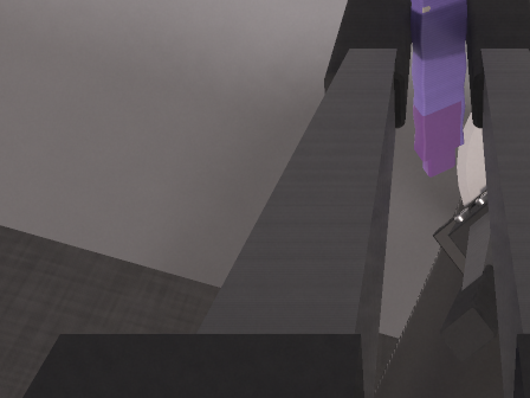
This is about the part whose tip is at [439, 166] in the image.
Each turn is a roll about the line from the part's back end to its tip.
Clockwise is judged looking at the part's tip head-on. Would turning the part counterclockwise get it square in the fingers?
yes
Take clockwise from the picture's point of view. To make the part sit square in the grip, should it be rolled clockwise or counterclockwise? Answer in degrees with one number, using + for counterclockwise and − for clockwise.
-30
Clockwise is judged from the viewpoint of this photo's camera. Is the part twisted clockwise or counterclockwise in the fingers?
counterclockwise
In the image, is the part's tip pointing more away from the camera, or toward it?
away
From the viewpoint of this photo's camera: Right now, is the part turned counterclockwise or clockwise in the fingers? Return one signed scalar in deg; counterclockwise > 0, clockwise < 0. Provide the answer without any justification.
30
